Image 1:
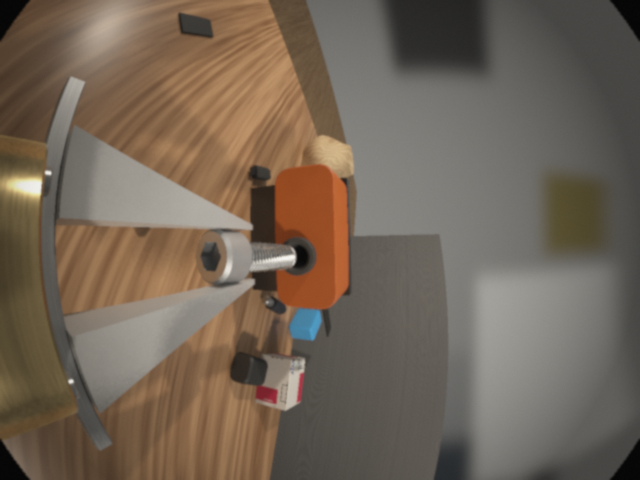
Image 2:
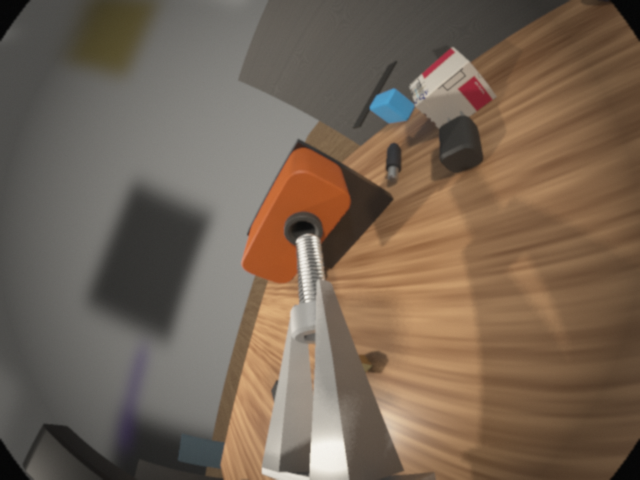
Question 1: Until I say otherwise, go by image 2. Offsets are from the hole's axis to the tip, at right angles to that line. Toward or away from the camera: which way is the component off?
Away from the camera
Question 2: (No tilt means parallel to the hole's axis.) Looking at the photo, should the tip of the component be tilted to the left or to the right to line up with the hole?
To the right.
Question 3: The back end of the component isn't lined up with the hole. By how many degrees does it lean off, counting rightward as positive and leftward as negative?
+3°
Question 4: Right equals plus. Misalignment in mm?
3 mm
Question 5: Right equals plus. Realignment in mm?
-3 mm
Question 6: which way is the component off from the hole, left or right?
right
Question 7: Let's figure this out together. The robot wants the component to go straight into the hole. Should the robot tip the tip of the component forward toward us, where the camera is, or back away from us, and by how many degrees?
Back away from us, 7 degrees.
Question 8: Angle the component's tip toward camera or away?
away
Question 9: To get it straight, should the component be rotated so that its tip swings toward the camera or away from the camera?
Away from the camera
